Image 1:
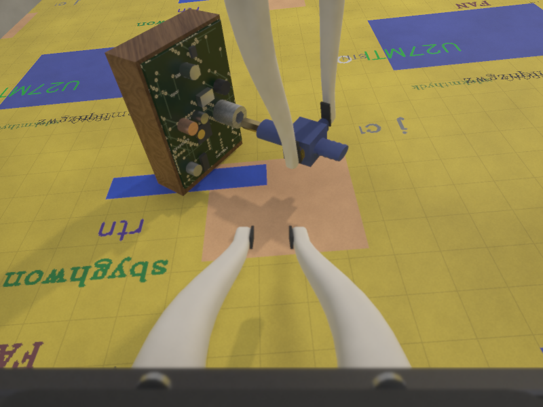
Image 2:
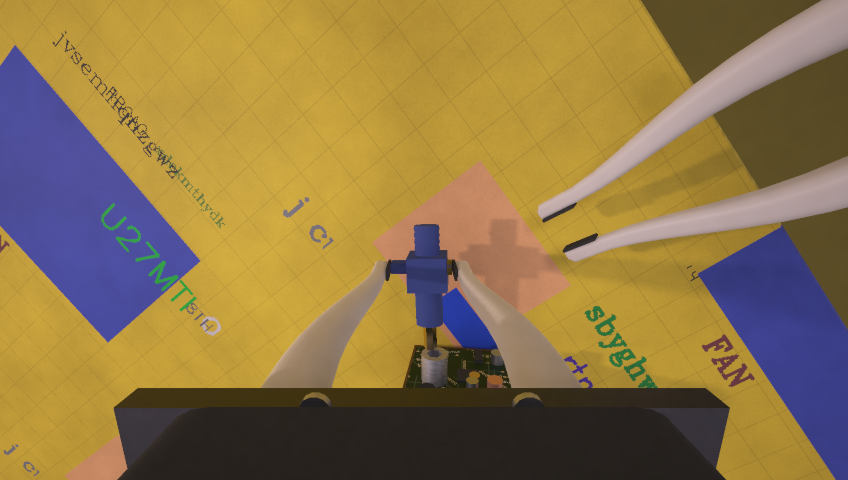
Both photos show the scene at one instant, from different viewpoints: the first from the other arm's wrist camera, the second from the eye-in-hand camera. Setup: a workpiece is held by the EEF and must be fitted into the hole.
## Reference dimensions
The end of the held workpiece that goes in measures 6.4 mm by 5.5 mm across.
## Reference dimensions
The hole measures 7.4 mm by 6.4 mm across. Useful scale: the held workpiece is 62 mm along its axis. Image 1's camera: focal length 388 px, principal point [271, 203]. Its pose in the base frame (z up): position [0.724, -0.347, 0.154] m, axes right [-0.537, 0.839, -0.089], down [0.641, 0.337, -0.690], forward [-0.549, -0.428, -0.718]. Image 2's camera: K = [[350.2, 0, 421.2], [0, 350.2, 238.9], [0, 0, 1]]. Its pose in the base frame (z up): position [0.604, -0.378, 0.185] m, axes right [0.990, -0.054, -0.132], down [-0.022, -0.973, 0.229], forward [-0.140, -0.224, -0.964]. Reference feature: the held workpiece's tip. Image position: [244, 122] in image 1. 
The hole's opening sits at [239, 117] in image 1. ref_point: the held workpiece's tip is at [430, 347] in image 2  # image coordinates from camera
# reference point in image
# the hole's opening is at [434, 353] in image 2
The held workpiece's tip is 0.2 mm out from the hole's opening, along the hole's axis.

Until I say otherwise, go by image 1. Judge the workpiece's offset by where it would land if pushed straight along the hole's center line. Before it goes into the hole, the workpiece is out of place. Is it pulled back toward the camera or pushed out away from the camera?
Pushed out

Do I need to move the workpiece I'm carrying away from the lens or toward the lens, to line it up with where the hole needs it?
I need to move it toward the lens.

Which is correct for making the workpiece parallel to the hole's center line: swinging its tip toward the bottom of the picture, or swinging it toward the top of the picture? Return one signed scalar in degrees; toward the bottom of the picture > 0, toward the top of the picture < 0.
-2

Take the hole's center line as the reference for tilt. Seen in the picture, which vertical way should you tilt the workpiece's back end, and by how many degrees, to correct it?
Down, 2°

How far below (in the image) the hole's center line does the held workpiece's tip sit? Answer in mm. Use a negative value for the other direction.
2.1
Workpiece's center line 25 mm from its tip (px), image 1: [281, 134]
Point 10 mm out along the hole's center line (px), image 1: [254, 122]
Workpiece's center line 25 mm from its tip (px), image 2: [428, 300]
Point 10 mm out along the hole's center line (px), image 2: [434, 334]
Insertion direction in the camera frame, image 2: [0.01, 0.97, 0.23]
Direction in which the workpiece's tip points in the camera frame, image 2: [0.04, 0.97, 0.24]
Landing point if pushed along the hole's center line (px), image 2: [430, 347]
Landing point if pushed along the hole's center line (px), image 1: [243, 122]
